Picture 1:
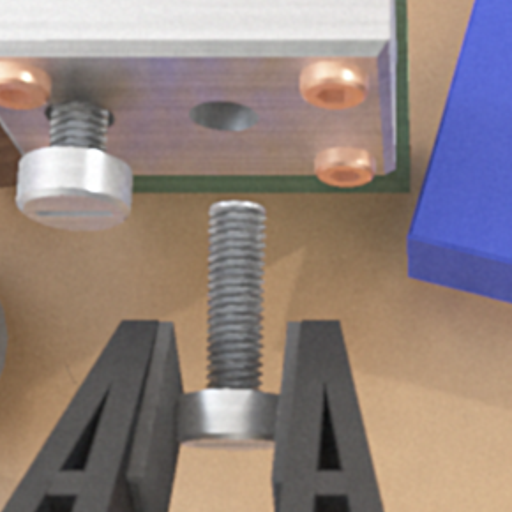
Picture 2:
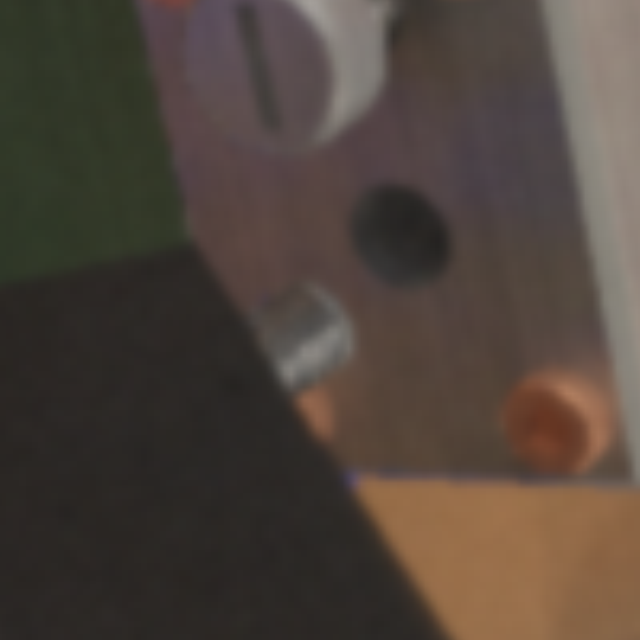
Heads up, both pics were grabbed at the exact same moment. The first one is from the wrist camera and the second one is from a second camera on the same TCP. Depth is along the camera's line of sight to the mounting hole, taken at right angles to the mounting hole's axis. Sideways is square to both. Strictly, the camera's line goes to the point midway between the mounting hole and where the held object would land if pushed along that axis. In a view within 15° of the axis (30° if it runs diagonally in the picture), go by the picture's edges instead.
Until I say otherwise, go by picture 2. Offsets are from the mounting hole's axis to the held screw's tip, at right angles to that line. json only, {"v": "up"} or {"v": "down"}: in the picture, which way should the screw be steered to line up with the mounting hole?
{"v": "up"}

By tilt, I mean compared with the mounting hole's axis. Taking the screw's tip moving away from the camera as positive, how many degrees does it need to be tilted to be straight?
4.3°

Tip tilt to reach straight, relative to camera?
4.3° away from the camera.

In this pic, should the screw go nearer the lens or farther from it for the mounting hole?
Nearer

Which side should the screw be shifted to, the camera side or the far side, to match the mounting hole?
The camera side, 1.6 mm.
